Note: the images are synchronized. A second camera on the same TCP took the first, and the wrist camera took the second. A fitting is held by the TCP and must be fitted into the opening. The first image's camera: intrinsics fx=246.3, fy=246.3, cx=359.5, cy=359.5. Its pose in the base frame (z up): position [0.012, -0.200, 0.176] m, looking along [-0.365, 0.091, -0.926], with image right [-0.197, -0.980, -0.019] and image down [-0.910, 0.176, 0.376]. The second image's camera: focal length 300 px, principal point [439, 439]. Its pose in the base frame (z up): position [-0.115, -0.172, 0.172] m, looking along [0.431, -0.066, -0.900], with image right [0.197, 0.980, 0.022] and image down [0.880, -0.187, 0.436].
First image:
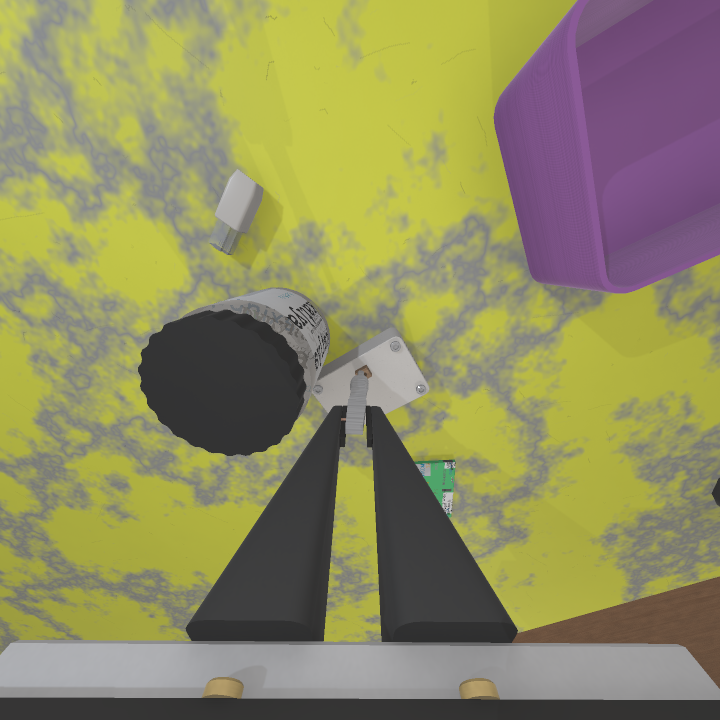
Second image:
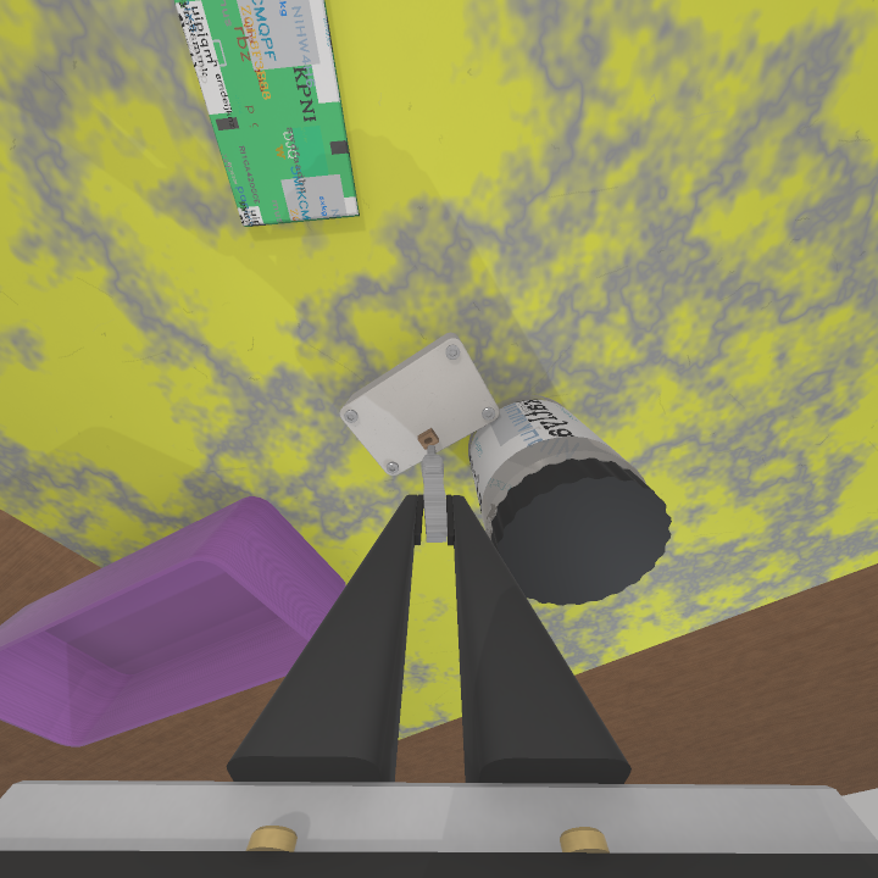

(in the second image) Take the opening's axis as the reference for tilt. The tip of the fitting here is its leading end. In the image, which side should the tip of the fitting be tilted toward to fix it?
Right
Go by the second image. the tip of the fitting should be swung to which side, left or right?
right
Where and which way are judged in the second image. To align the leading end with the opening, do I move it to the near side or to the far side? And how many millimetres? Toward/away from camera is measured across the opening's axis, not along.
2.5 mm to the near side
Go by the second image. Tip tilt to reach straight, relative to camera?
3° away from the camera.
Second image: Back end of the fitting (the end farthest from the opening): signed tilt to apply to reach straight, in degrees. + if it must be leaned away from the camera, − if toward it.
-3°
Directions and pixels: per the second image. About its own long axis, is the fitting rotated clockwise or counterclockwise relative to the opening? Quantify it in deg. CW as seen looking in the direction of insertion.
Can't tell exactly from this view: somewhere between 66° clockwise and 26° clockwise. I'd look again from closer, or from another side.
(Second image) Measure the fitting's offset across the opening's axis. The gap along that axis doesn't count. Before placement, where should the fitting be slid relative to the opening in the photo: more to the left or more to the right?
It should be slid more to the left.
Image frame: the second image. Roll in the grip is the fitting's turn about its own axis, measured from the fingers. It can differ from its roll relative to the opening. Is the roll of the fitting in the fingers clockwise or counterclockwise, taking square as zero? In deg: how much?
Can't tell exactly from this view: probably between 12° clockwise and 29° counterclockwise. A closer look or another angle would help.
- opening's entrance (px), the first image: [363, 375]
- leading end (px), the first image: [361, 372]
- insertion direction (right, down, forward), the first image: [0.02, -0.38, 0.93]
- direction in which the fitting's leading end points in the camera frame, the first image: [0.05, -0.33, 0.94]
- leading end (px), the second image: [431, 447]
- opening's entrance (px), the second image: [428, 441]
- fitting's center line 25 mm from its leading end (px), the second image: [433, 477]
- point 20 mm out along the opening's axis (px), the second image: [427, 461]
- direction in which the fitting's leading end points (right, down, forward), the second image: [-0.05, -0.48, 0.88]
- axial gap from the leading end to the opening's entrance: 1.7 mm
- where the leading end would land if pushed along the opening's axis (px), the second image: [431, 445]
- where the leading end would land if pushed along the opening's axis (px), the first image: [361, 371]
